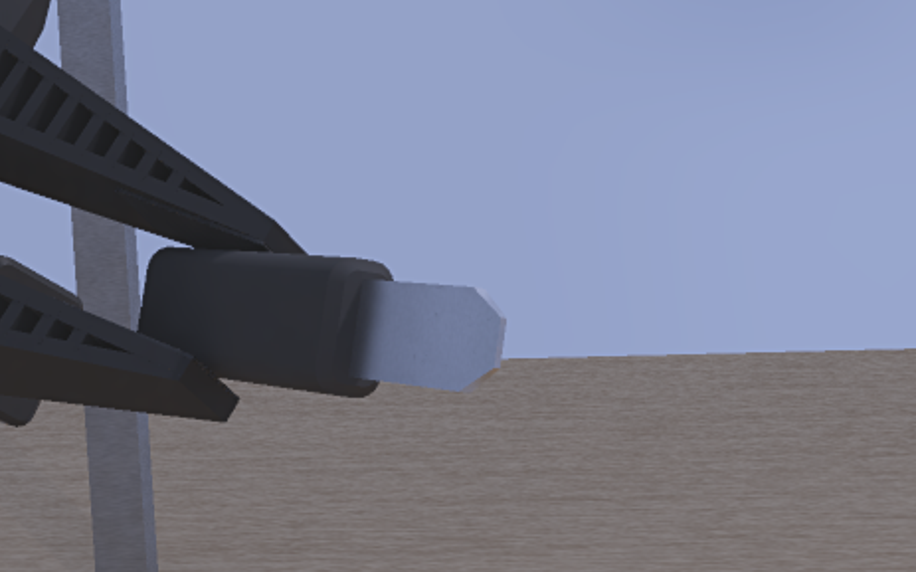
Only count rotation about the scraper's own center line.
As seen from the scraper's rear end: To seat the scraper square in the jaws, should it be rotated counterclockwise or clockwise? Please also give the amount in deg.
counterclockwise, 24 degrees
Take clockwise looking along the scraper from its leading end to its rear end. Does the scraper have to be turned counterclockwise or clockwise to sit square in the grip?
clockwise
